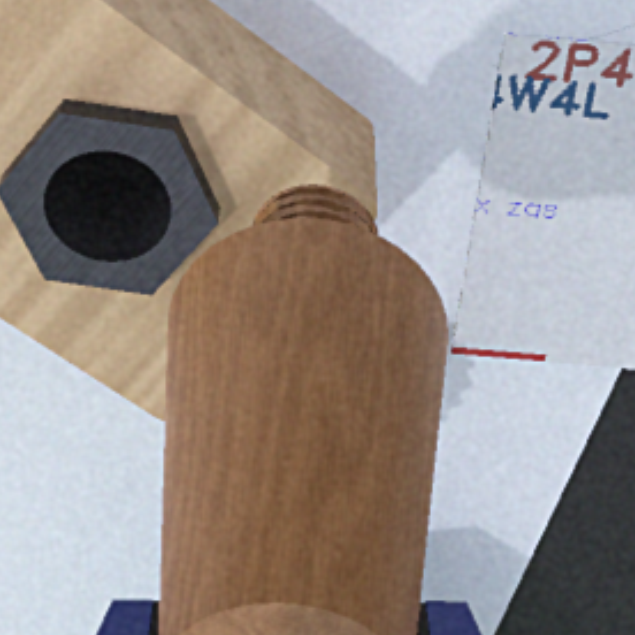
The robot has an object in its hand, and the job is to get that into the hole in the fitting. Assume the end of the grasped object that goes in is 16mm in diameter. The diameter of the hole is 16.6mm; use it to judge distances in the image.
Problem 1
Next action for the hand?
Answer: Tilt the object's tail end 3° to the near side, pivoting on its tip. Shift the object 26.1 mm left and 6.8 mm to the far side. Then push it straight in.
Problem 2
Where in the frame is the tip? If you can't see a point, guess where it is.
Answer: [314, 236]
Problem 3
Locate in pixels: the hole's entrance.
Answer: [107, 207]
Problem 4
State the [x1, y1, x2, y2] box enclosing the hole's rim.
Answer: [43, 150, 171, 261]
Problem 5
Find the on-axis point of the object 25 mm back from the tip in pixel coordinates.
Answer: [305, 363]
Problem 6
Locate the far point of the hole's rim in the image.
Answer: [102, 261]
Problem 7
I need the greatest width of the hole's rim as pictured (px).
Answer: 129
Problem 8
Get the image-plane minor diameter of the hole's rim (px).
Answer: 109
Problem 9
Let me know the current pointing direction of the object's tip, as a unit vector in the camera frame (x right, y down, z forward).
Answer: [0.06, -0.56, 0.83]
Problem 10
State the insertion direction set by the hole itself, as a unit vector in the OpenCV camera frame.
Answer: [0.03, -0.52, 0.85]
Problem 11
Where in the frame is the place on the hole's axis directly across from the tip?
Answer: [95, 254]
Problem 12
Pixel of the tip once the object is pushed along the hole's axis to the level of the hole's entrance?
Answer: [315, 189]
